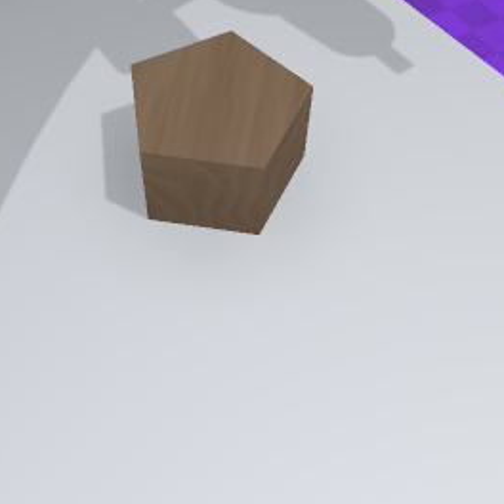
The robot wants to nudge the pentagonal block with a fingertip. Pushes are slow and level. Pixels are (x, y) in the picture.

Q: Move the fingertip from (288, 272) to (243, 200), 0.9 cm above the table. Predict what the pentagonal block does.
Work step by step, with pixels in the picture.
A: In the picture, it goes mostly up.
The center of mass is at (216, 133). Projected to the push's height, it's at (216, 154).
The push's line passes through the center of mass.
Pushing up, through the center of mass, slides it with almost no turn.
Answer: It slides along with almost no turn.
